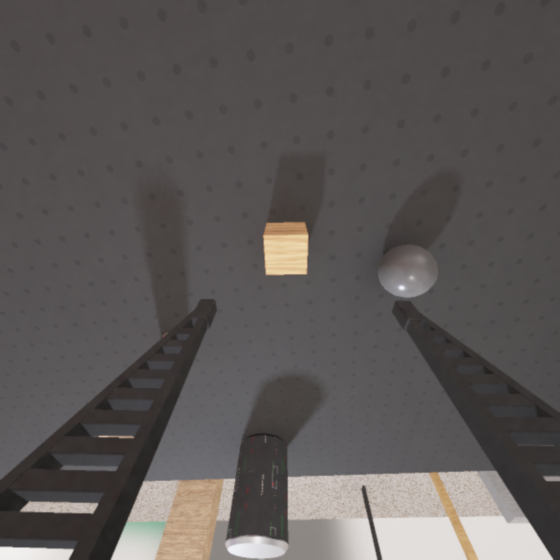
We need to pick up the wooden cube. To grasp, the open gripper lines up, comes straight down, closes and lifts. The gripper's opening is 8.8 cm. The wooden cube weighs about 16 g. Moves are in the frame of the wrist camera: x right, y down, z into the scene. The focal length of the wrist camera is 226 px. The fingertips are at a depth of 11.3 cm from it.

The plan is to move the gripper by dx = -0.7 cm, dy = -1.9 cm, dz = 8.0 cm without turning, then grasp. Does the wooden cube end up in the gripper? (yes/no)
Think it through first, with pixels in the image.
Open fingertips: (234, 271) and (337, 272)
Their height above the table: 0.8 cm
Way in: clear.
Between the pads: nothing. They close 0.8 cm to the side of it.
Answer: no
